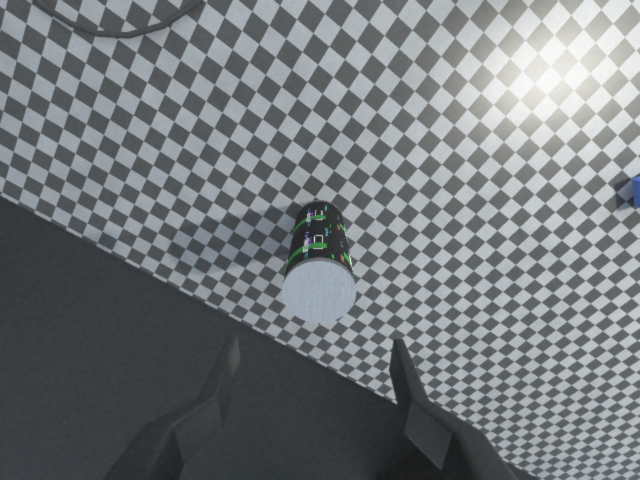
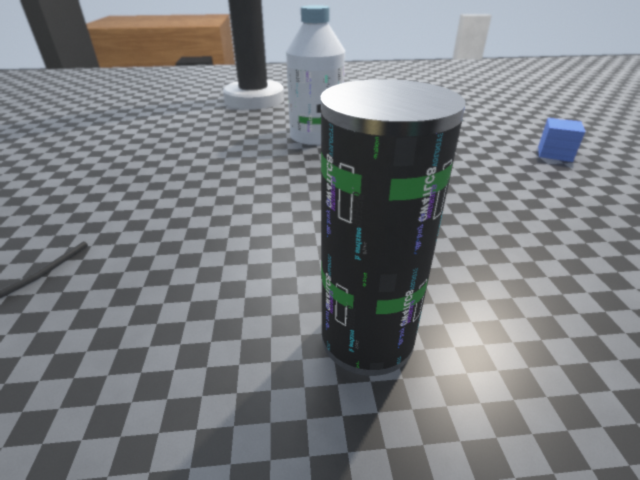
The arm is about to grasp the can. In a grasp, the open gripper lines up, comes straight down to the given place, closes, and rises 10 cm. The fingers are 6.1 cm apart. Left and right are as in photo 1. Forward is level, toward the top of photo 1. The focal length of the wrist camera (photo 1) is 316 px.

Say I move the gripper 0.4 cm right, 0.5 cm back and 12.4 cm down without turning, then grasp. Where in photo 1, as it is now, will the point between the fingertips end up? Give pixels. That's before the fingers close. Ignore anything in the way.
(323, 237)

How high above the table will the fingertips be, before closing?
10.2 cm

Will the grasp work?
No.

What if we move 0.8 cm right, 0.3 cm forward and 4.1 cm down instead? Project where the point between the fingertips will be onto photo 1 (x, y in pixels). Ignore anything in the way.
(332, 289)

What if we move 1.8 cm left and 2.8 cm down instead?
(278, 310)

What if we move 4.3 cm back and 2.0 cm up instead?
(315, 470)

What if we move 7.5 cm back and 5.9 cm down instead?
(317, 372)

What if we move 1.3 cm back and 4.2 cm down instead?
(316, 313)

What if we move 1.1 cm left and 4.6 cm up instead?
(270, 479)

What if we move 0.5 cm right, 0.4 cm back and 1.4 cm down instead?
(327, 336)
